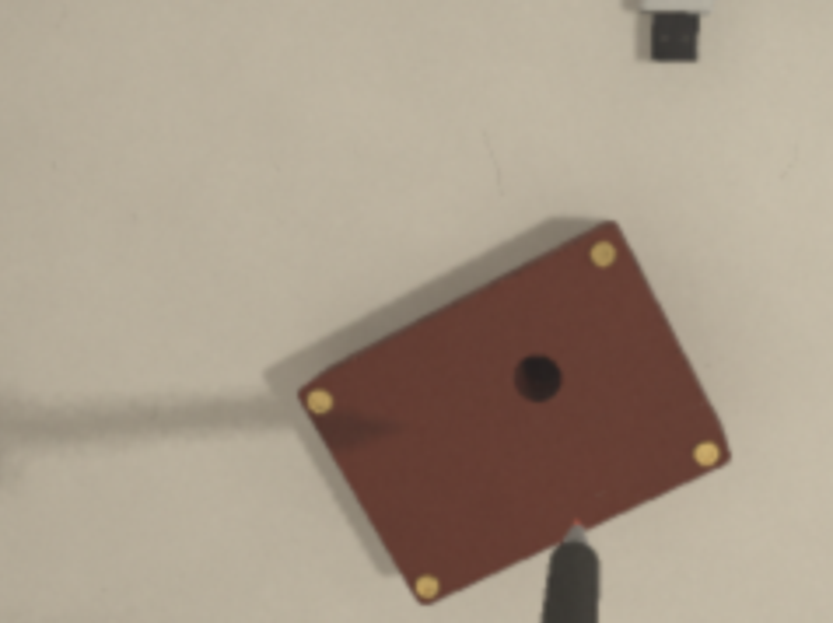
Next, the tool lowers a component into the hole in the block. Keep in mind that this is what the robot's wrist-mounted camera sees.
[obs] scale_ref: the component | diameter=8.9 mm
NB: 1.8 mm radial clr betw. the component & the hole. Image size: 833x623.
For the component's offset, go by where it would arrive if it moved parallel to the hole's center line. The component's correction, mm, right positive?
-16.4 mm

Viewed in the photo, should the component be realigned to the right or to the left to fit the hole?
Left

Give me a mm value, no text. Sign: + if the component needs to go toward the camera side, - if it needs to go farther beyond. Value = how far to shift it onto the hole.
7.0

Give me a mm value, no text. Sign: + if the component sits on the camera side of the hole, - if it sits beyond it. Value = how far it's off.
-7.0
